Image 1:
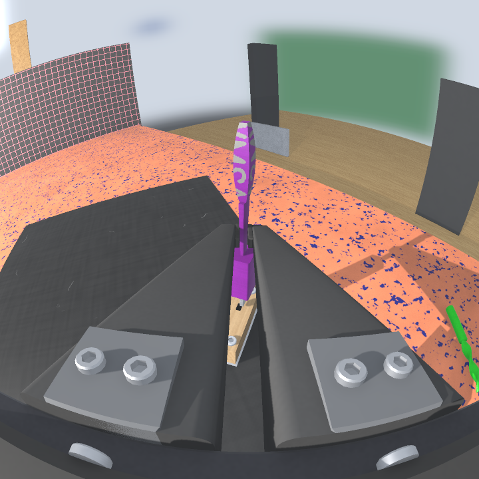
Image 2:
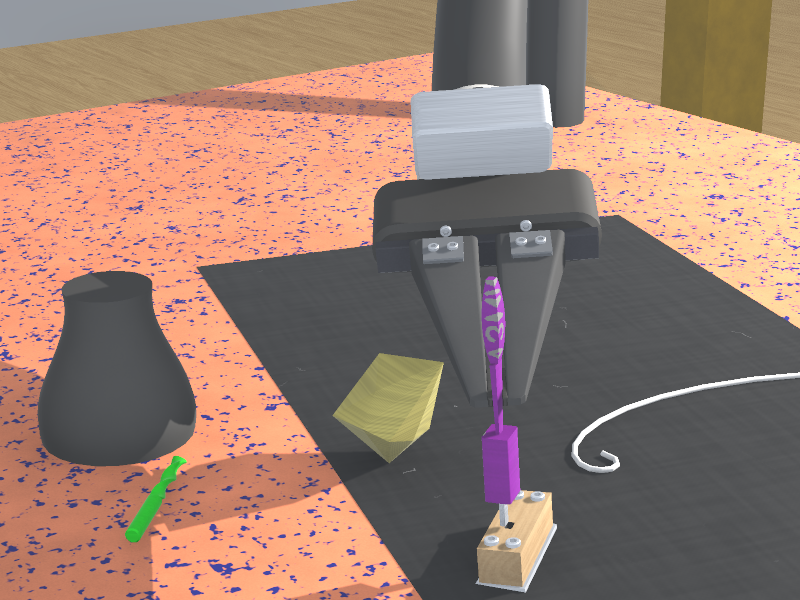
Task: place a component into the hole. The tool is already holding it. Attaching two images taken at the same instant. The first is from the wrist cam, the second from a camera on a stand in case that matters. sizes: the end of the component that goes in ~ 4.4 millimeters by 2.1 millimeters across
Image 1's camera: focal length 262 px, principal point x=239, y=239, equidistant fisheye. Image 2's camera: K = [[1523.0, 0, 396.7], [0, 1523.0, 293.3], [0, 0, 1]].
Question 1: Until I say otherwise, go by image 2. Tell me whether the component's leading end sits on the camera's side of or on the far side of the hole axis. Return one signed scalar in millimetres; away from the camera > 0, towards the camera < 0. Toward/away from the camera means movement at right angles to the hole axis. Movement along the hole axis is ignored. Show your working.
Image 2: tip at x=504, y=523, hole at x=509, y=525
Image 1: tip at x=242, y=303, hole at x=239, y=306
Let g be the gap along the axis, d the offset away from image 2's camera, and s the offset to the right in image 2
s ≈ -1.9 mm
In image 2 it looks 0.7 mm out along the axis: 0.88 g + 0.48 d = 0.7
In image 1 it looks 2.0 mm out along the axis: 0.62 g - 0.79 d + 0.01 s = 2.0
Solving: g = 1.5 mm, d = -1.4 mm
Final answer: -1.4
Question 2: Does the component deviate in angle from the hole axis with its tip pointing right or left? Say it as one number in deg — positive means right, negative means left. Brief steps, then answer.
Tip at x=504, y=523
50 mm back along its center line: x=497, y=404
If it were straight, that would be at x=496, y=404
The difference has a component of 1.5 px right
At about 2.68 px/mm, that's 1.5 / 2.68 = 0.6 mm
Its tail end leans asin(0.6 / 50) = 1° that way, so its tip points left
Final answer: -1
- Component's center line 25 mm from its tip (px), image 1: x=243, y=273
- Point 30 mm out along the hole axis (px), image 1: x=240, y=269
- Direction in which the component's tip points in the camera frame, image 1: [0.00, 0.79, 0.61]
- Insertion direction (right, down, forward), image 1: [-0.01, 0.80, 0.61]
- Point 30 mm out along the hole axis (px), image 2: x=505, y=455
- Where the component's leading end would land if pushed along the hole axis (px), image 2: x=504, y=527
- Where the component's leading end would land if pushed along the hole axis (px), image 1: x=242, y=305
